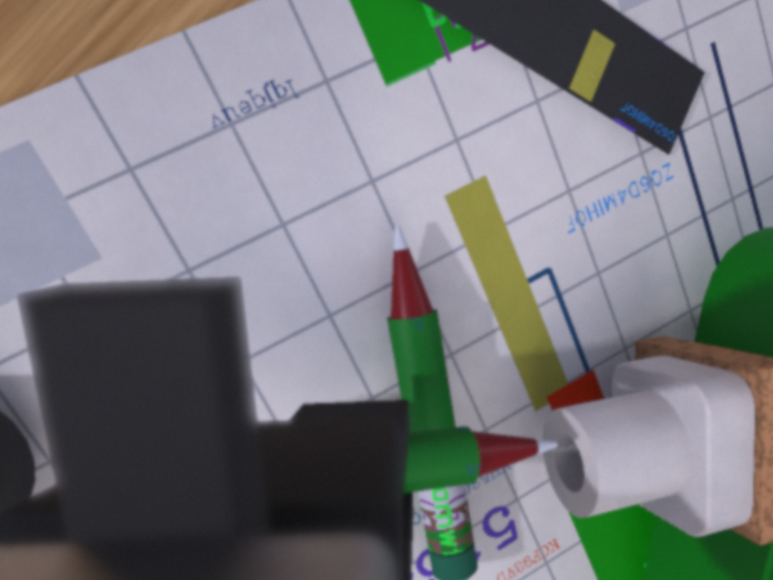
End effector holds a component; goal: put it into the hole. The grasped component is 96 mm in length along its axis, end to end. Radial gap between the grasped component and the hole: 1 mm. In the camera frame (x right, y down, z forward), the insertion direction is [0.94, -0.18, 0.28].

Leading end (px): [556, 444]
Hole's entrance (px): [568, 463]
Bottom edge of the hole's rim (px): [576, 492]
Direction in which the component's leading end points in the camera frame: [0.95, -0.09, 0.30]
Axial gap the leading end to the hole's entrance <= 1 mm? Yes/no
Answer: No
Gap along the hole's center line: 8 mm
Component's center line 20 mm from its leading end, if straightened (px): [476, 461]
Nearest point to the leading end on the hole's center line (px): [540, 469]
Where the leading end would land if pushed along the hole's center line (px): [585, 437]
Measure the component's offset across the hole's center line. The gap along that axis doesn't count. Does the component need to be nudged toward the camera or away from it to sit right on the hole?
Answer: Away from it
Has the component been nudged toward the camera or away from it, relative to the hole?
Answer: Toward it
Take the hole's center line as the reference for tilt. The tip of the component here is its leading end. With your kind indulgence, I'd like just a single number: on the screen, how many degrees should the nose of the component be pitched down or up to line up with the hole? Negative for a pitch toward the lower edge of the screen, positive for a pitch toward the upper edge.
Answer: +5°
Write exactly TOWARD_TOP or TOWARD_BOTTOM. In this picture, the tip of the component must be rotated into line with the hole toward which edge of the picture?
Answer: TOWARD_TOP
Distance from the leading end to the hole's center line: 13 mm
